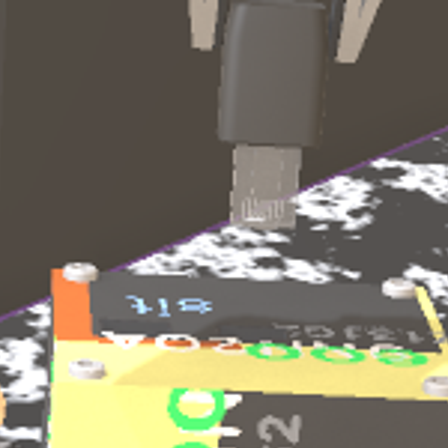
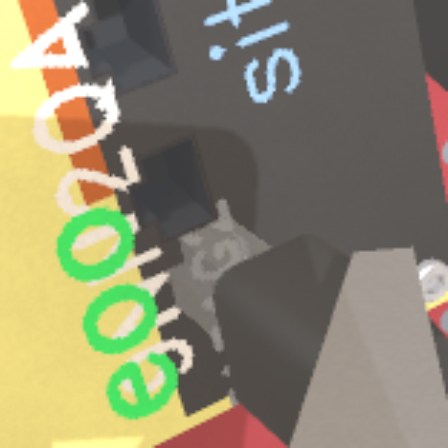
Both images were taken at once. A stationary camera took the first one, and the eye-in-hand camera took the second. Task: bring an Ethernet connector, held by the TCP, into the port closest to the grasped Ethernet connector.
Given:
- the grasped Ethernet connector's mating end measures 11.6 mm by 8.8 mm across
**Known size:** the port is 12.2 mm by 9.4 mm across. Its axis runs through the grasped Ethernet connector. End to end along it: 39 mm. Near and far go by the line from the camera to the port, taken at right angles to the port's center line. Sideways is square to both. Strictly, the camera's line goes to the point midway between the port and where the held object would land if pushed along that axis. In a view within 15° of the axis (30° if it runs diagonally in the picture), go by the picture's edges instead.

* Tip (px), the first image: (262, 224)
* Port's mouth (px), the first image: (253, 332)
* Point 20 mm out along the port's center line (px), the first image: (262, 226)
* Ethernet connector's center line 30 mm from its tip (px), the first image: (274, 56)
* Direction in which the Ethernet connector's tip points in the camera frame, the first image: [-0.05, 0.94, 0.35]
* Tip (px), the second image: (212, 268)
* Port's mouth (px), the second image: (177, 189)
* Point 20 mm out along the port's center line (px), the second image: (243, 250)
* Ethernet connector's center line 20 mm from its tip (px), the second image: (302, 338)
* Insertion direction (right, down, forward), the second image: [-0.52, -0.39, 0.76]
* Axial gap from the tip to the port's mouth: 21.6 mm
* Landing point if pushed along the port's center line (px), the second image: (143, 200)
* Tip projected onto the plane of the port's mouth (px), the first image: (252, 339)
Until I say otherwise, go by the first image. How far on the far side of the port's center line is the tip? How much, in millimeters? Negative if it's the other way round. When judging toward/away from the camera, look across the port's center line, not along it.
-4.9
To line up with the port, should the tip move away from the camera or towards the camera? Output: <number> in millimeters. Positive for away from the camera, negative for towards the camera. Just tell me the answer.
+4.9
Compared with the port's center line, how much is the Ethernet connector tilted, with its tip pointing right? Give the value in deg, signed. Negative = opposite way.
0
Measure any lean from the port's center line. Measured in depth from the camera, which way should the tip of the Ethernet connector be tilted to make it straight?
Away from the camera
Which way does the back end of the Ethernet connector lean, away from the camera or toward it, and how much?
Away from the camera, 4 degrees.
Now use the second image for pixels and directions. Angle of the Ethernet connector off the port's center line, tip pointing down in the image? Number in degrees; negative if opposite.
+4
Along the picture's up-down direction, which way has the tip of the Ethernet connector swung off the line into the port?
Downward
